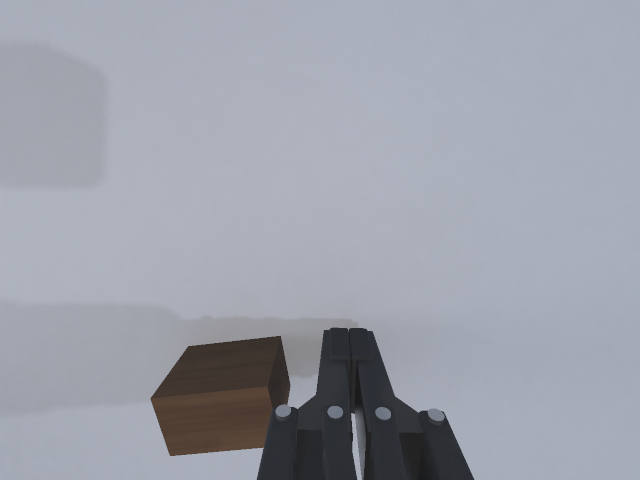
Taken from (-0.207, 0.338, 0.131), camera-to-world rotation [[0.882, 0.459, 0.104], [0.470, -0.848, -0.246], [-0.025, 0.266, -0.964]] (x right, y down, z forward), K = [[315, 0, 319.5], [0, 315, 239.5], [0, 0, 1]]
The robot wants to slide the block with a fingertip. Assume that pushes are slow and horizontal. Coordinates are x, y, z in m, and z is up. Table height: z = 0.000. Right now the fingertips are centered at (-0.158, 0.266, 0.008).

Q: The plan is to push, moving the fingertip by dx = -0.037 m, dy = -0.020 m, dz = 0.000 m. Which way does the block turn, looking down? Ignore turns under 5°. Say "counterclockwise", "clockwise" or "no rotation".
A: counterclockwise

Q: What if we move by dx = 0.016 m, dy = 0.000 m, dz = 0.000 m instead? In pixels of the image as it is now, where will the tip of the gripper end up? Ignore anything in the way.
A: (378, 368)
